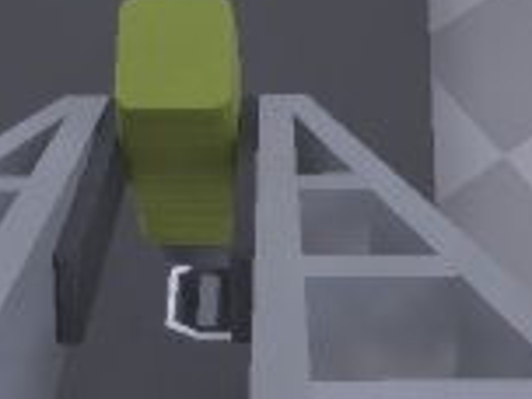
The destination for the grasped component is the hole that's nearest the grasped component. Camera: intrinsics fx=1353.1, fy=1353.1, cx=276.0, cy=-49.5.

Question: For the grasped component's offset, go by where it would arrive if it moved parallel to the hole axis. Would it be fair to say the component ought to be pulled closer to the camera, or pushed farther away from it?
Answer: pulled

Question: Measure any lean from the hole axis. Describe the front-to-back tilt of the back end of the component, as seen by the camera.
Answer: Leaning toward the camera
